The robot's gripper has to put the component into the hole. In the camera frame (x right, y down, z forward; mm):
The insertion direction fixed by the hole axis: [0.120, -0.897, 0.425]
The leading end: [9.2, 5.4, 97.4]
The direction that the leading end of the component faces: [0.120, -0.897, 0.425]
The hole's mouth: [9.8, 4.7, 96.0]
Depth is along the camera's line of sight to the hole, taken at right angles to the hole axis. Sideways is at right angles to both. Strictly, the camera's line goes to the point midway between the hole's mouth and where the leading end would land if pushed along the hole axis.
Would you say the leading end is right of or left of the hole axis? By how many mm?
Left, 0.7 mm
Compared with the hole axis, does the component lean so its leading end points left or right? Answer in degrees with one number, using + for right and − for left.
0
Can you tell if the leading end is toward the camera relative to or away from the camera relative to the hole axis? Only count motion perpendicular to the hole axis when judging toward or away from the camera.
Away
